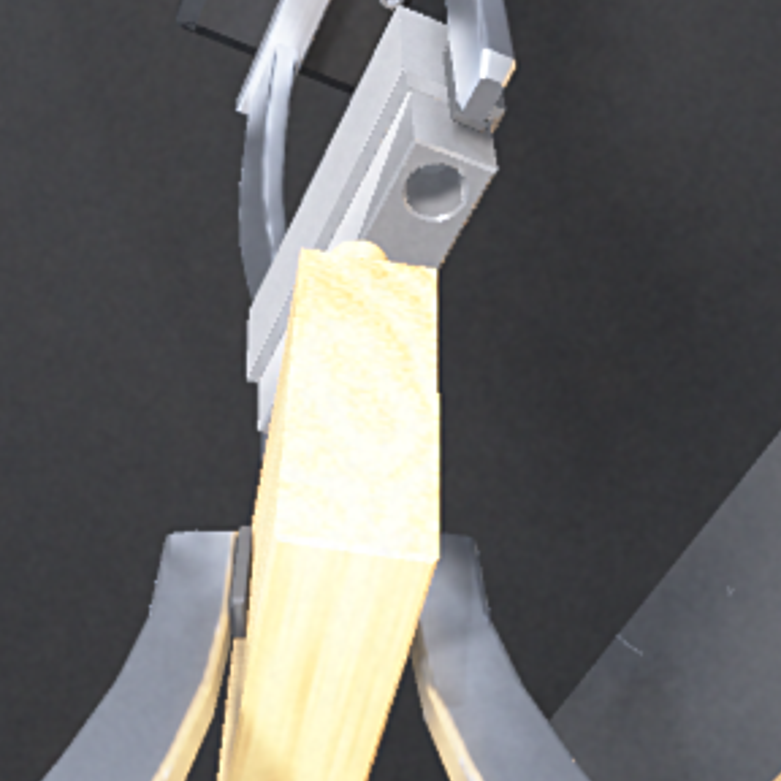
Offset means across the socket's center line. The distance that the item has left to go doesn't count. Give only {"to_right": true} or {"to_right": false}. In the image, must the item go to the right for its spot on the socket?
{"to_right": true}
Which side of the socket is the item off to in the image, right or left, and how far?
Left, 5.1 mm
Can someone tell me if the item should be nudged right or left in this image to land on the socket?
It should be nudged right.
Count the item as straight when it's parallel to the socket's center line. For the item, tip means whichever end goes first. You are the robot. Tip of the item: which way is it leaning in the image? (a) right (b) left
a
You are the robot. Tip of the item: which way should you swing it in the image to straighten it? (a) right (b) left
b
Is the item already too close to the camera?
Yes
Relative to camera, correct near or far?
Far
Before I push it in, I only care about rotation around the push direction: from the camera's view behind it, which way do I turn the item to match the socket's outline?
Clockwise
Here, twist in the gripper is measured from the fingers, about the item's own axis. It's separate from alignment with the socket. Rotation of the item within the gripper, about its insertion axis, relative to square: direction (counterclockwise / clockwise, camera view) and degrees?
clockwise, 9°
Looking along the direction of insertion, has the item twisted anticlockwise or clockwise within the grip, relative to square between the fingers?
clockwise
